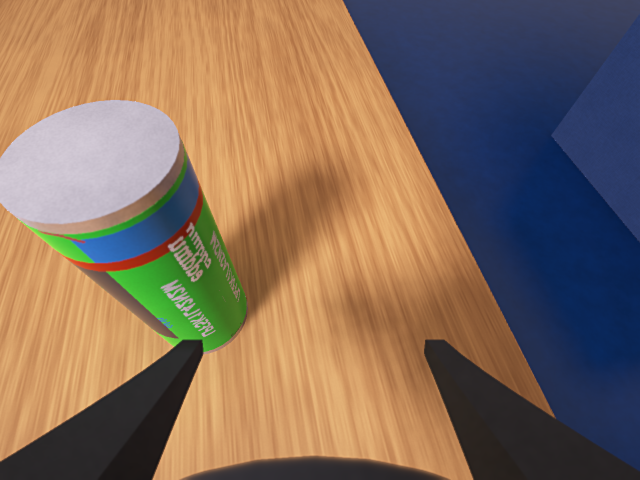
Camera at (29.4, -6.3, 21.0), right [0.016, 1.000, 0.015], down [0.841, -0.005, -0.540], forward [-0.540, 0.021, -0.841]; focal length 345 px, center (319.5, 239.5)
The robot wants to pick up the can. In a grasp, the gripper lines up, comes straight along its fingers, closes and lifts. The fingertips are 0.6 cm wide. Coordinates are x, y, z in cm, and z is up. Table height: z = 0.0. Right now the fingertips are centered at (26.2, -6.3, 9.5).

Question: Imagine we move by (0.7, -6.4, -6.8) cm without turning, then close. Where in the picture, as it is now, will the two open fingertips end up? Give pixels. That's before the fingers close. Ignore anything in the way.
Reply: (105, 402) and (258, 401)

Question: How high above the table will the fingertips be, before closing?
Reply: 2.7 cm

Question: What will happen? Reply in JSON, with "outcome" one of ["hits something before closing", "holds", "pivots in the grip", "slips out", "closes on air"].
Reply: {"outcome": "closes on air"}
